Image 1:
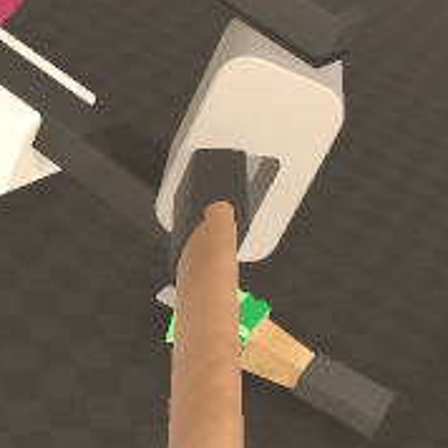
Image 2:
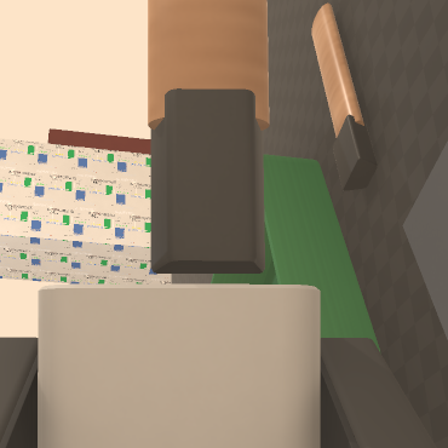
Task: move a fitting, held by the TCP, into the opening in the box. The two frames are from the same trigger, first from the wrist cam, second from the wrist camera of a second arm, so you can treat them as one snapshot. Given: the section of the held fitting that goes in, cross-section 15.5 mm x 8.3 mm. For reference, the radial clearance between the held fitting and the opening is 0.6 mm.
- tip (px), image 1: (207, 180)
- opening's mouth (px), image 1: (237, 190)
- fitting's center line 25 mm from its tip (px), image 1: (206, 266)
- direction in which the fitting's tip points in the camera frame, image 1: [0.02, -0.46, 0.89]
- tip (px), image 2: (209, 267)
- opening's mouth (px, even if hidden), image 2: (214, 292)
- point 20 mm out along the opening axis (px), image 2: (215, 147)
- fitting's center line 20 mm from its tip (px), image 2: (208, 119)
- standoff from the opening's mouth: 2.7 mm
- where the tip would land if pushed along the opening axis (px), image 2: (209, 288)
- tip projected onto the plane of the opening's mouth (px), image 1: (208, 172)
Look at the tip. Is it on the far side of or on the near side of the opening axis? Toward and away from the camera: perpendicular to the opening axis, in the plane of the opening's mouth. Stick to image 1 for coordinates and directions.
near side
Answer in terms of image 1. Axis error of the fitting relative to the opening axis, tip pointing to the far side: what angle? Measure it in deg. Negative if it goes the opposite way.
-1
